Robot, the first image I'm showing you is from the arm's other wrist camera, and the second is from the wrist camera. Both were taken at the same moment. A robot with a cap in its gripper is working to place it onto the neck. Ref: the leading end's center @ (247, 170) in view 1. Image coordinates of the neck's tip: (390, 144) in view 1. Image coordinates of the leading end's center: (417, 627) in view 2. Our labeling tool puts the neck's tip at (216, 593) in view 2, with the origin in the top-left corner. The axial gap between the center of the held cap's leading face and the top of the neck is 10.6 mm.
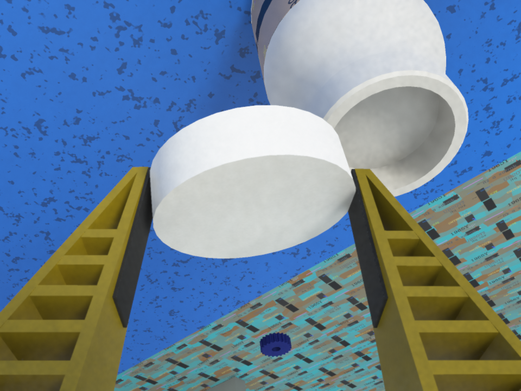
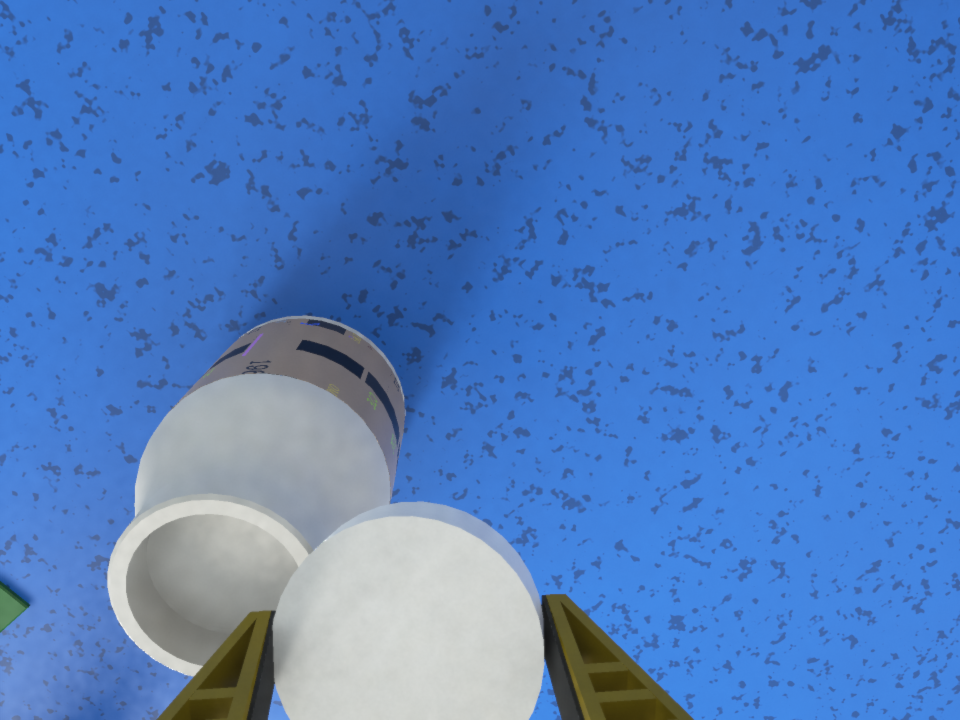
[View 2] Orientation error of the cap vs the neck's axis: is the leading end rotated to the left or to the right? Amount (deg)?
10° right
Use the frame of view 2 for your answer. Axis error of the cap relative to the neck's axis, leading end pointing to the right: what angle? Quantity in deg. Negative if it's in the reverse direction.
+10
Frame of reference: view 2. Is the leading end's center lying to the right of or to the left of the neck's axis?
Right
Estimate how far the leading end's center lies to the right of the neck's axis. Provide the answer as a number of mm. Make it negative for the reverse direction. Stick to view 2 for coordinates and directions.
+42.2
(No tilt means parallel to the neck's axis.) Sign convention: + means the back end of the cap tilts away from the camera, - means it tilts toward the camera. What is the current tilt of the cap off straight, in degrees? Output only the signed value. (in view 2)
-14
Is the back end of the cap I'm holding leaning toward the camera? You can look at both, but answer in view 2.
Yes.
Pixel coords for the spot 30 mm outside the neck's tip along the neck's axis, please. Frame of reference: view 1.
(428, 214)
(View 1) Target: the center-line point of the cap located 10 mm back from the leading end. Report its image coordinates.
(253, 202)
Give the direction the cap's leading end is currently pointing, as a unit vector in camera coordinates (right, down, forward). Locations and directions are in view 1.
[-0.18, -0.85, 0.50]
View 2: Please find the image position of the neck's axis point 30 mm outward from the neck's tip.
(168, 690)
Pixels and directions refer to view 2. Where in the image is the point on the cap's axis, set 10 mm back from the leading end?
(409, 645)
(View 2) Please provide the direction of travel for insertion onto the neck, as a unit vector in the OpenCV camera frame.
[-0.02, -0.31, 0.95]
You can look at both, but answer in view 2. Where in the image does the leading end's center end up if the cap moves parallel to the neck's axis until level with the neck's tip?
(419, 597)
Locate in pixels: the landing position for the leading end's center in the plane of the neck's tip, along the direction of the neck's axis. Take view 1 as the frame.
(244, 147)
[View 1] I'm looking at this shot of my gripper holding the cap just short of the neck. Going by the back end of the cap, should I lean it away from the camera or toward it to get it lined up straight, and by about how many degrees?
Toward the camera, 17°
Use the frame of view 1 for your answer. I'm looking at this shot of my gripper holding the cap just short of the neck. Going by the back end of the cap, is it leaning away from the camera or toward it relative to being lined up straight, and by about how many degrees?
Away from the camera, 17°
